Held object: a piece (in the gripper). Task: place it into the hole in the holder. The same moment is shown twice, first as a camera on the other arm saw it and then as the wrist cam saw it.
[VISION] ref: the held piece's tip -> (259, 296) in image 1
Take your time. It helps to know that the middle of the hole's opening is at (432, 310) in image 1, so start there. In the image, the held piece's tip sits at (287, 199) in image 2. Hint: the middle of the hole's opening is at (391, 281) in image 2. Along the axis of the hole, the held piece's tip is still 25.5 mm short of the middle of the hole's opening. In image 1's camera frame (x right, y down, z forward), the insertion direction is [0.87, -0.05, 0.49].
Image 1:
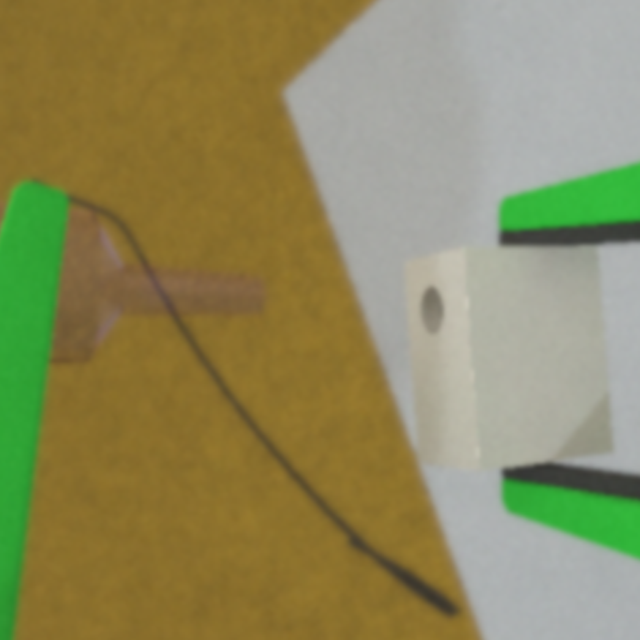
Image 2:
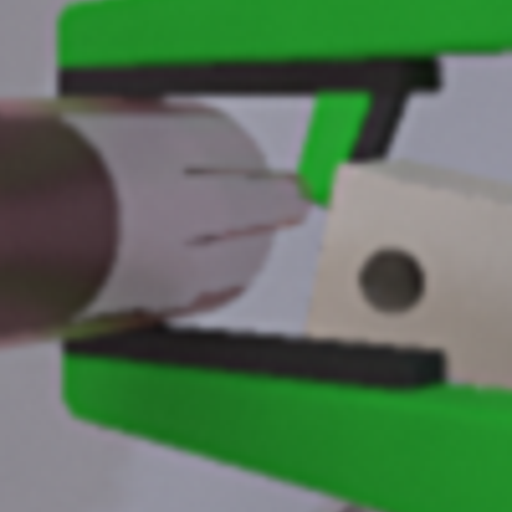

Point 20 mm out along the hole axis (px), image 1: (282, 317)
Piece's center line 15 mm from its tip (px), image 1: (115, 289)
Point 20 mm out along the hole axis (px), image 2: (314, 301)
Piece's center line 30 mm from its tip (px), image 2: (85, 215)
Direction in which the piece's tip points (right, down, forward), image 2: [0.58, -0.01, 0.81]
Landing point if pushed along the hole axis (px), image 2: (390, 186)
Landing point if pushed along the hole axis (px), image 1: (463, 289)
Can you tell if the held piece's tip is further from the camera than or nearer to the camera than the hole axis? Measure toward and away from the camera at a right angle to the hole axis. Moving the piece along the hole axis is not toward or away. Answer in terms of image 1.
Nearer
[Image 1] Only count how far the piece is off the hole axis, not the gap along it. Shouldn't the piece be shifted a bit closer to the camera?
No
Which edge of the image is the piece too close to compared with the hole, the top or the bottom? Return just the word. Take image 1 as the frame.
top
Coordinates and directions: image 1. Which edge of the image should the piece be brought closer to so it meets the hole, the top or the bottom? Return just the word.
bottom
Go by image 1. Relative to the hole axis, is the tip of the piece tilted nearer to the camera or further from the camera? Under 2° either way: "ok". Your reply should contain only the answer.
ok
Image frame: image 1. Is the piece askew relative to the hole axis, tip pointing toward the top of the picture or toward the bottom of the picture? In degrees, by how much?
Down, 5°
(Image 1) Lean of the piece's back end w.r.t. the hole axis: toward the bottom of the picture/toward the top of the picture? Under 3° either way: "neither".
Up
